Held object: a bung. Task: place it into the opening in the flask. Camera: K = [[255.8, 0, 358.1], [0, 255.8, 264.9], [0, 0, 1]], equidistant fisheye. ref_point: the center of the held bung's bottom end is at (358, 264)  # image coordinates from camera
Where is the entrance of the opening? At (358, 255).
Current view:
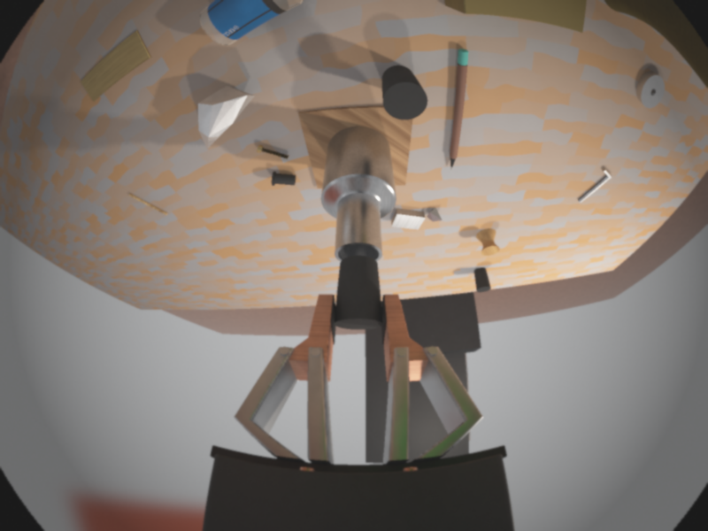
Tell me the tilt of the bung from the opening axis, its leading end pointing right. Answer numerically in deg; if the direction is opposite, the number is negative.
0
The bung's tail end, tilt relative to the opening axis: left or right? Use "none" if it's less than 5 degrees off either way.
none
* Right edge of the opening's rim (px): (379, 255)
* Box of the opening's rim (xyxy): [337, 244, 379, 264]
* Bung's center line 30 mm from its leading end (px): (358, 309)
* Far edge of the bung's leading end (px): (358, 272)
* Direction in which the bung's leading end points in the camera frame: [0.00, -0.90, 0.45]
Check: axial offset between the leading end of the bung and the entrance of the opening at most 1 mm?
No
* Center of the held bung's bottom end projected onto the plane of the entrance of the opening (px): (358, 254)
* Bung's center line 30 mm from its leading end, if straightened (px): (358, 309)
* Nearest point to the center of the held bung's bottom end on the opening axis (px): (358, 264)
